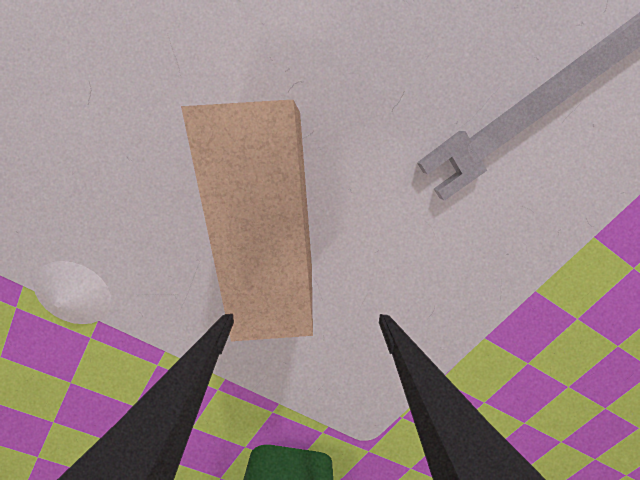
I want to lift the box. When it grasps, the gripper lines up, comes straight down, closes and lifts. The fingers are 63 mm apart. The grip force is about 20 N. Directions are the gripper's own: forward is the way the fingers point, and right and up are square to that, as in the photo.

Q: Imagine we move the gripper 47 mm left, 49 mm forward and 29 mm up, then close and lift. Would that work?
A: No.
